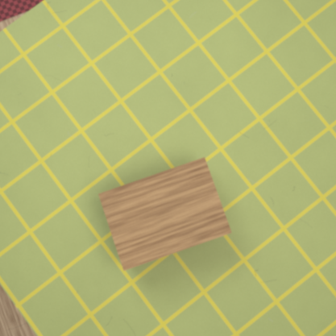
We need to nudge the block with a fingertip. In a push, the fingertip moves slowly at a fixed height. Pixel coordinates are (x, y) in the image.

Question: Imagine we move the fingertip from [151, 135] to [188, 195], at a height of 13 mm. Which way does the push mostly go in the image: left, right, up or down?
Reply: down

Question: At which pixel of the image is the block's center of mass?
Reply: [164, 212]

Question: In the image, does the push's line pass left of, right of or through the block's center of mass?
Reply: Right of it

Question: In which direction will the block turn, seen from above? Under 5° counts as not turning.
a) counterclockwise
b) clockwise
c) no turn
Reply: b
